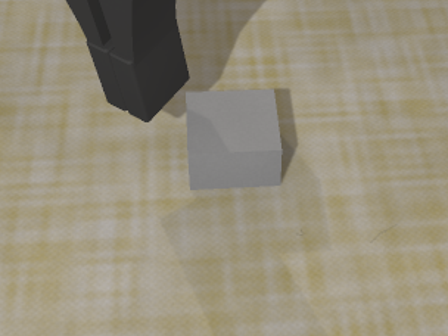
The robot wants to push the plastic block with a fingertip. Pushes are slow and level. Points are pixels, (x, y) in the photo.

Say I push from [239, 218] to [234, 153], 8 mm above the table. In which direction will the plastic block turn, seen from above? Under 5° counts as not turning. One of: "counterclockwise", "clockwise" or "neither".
neither
